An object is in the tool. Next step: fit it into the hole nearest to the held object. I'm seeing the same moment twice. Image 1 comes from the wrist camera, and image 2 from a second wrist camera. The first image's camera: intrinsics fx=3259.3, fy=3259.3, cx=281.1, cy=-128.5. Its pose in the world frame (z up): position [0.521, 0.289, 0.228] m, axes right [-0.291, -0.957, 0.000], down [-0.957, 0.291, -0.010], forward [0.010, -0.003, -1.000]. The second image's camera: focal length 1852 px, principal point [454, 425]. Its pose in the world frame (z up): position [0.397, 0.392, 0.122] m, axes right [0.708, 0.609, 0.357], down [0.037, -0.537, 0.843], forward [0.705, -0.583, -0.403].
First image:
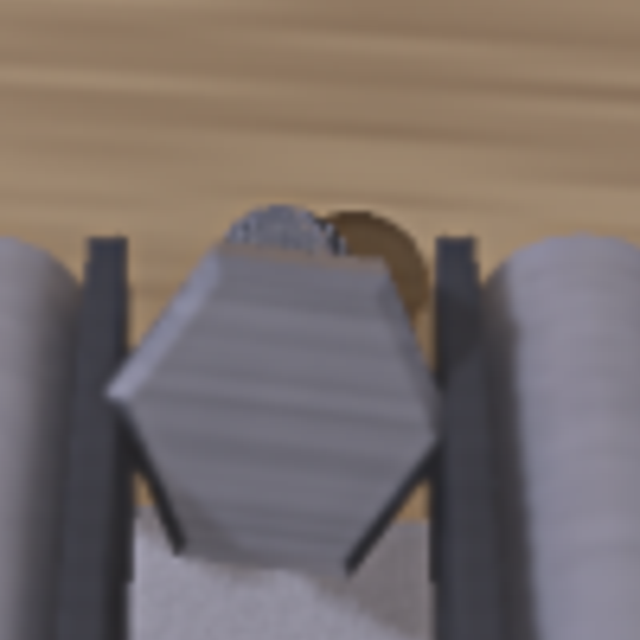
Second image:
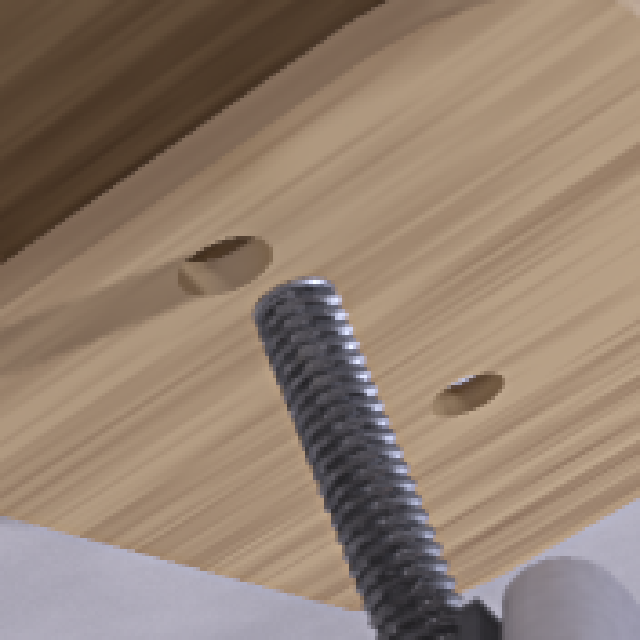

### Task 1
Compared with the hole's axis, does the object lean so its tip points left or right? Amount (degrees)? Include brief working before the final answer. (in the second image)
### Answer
Tip at [293, 300]
30 mm back along its center line: [412, 603]
If it were straight, that would be at [412, 603]
The difference has a component of 0.0 px right
At about 12.41 px/mm, that's 0.0 / 12.41 = 0.0 mm
Its tail end leans asin(0.0 / 30) = 0° that way
So: 0°
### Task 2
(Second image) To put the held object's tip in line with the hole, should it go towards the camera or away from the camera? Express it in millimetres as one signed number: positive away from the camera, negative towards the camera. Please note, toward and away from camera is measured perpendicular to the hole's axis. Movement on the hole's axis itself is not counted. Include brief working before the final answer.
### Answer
Tip at [293, 300], hole at [225, 266]
Gap along the axis ≈ 5.9 mm
Pushed straight in, it lands at [271, 245]
Its miss has a component of 3.3 px towards the camera
Scale that way ≈ 5.85 px/mm
Offset = 3.3 / 5.85 = 0.6 mm
So: 0.6
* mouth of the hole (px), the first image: [353, 286]
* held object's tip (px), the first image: [281, 272]
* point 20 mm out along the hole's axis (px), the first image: [361, 331]
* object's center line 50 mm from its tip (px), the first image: [281, 408]
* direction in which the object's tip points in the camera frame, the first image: [0.00, 0.01, 1.00]
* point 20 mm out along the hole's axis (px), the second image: [298, 458]
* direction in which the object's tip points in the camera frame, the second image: [-0.36, -0.84, 0.40]
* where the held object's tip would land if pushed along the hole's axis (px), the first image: [281, 260]
